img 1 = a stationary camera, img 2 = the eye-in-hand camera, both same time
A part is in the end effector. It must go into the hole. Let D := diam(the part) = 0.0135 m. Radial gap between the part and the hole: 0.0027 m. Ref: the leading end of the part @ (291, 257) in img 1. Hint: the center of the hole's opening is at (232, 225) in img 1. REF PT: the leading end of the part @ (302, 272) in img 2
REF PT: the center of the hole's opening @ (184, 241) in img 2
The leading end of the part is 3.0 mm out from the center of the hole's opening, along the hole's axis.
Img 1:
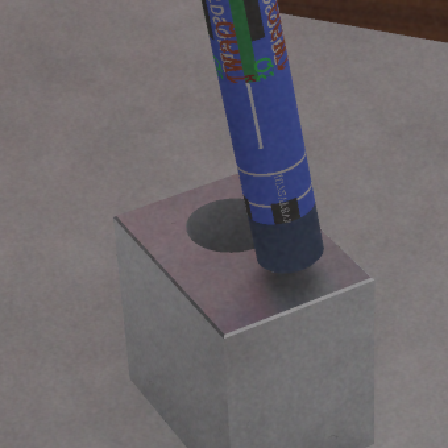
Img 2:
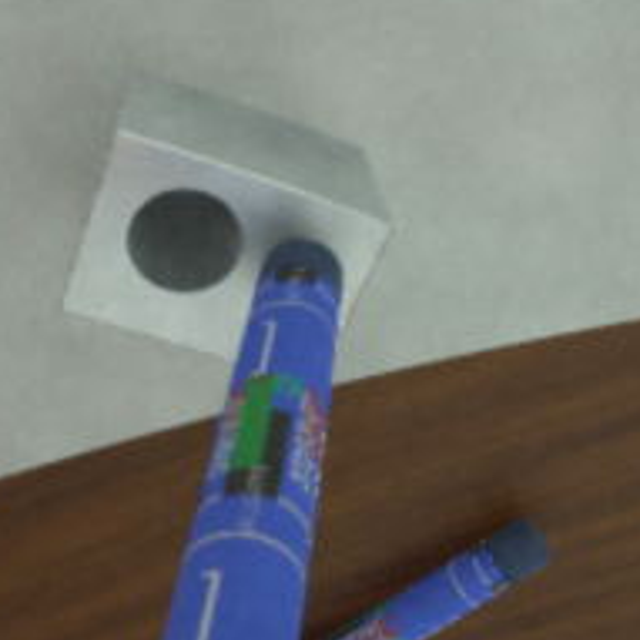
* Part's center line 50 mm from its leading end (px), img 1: (245, 30)
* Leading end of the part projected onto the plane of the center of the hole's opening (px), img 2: (301, 265)
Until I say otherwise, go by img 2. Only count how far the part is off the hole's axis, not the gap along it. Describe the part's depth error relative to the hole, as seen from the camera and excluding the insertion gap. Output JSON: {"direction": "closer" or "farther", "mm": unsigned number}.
{"direction": "farther", "mm": 5}
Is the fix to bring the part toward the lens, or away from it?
Toward the lens, 5 mm.
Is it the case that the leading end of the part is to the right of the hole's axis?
Yes
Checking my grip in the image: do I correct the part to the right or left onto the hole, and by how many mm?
Left, 19 mm
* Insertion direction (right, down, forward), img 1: [0.01, 0.78, 0.62]
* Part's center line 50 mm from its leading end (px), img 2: (268, 448)
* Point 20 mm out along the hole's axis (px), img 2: (181, 292)
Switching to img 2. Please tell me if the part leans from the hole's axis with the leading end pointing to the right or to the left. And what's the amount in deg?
Right, 8.7°
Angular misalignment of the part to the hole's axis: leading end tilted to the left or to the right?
Right
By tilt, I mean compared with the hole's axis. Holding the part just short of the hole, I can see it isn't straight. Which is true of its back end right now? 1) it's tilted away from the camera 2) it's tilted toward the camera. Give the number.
1
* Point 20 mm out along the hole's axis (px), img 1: (227, 143)
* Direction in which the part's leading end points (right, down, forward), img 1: [0.15, 0.81, 0.57]
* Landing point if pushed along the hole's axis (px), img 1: (291, 269)
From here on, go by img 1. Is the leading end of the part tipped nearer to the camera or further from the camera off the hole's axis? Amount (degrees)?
Nearer, 3.8°
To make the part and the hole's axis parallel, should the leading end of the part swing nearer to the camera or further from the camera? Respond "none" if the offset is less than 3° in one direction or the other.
Further
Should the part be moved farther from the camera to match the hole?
Yes
